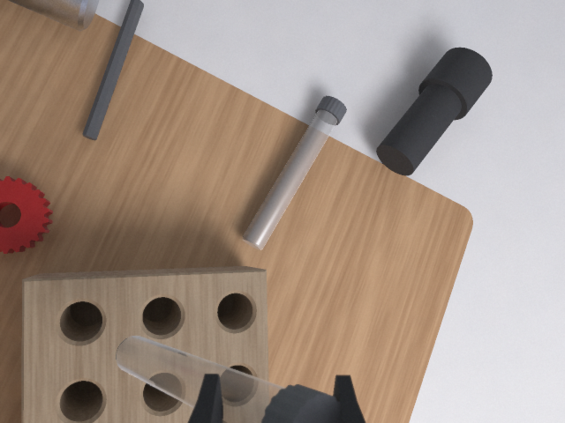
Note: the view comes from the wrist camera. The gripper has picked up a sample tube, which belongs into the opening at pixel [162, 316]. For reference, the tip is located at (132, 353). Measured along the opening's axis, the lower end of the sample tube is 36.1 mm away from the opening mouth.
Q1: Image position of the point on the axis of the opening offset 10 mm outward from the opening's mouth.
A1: (164, 320)

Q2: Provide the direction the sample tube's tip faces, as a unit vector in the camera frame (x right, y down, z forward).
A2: [-0.63, 0.05, 0.78]

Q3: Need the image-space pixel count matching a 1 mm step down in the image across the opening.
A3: 2.4

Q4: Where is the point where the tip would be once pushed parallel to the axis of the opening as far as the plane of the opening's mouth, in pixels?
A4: (131, 335)

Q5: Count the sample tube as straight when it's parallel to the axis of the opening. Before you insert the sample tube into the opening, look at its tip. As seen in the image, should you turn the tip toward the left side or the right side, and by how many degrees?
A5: The right side, 21.1 degrees

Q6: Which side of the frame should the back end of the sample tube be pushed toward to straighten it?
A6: Left

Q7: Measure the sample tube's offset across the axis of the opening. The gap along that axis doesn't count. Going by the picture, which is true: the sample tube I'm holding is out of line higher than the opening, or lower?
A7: lower

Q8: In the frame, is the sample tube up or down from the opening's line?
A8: It's down from the line in the frame.
